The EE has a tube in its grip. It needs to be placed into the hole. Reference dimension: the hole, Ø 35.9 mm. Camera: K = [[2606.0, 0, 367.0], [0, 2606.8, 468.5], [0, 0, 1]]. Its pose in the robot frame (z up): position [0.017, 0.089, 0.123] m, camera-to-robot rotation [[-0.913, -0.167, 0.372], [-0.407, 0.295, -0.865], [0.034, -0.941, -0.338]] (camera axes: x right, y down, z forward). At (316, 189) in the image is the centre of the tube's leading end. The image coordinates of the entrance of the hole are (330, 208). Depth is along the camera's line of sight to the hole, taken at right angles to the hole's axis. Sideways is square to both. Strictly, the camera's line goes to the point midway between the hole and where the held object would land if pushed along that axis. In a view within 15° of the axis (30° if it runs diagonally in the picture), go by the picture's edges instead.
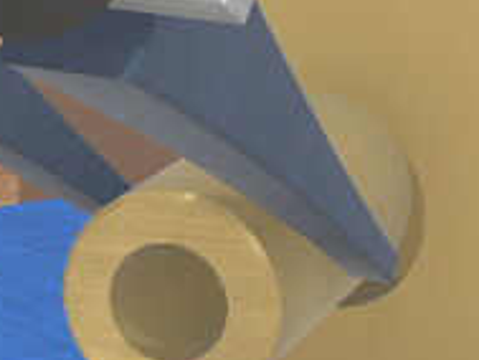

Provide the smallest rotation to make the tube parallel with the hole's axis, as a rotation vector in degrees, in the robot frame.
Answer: [0, 0, -9]

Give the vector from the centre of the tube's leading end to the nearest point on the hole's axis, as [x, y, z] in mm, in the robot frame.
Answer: [0.3, 0.0, -4.7]

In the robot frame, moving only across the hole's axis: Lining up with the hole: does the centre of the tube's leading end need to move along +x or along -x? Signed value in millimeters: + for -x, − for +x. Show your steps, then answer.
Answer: Move toward the bottom of the picture ≈ 3.8 mm, along [-0.51, 0.00, -0.86]
Move to the far side ≈ 2.7 mm, along [0.86, 0.00, -0.51]
x: 3.8 × -0.51 + 2.7 × 0.86 = 0.4 mm
Final answer: -0.4

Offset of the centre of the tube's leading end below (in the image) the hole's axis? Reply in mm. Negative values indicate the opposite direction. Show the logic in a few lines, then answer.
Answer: Leading end at (316, 189), hole at (330, 208)
Gap along the axis ≈ 6.6 mm
Pushed straight in, it lands at (333, 182)
Its miss has a component of 22.1 px toward the top of the picture
Scale that way ≈ 5.75 px/mm
Offset = 22.1 / 5.75 = 3.8 mm
Final answer: -3.8

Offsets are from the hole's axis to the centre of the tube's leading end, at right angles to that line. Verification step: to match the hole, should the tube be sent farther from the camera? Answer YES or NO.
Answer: YES

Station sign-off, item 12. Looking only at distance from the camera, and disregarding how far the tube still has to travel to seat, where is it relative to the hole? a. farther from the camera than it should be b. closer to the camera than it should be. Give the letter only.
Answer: b

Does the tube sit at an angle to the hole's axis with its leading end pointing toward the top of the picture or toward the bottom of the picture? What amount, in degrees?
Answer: 4° up

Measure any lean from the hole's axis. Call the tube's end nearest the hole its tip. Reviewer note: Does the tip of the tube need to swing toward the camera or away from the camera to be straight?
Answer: The tip needs to swing 7° toward the camera.
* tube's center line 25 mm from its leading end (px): (273, 223)
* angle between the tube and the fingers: 38°
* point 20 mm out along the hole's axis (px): (280, 232)
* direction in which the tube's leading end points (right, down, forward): [0.27, -0.31, 0.91]
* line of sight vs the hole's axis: 28°
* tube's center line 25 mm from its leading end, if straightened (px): (252, 220)
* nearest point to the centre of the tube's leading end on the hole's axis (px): (314, 216)
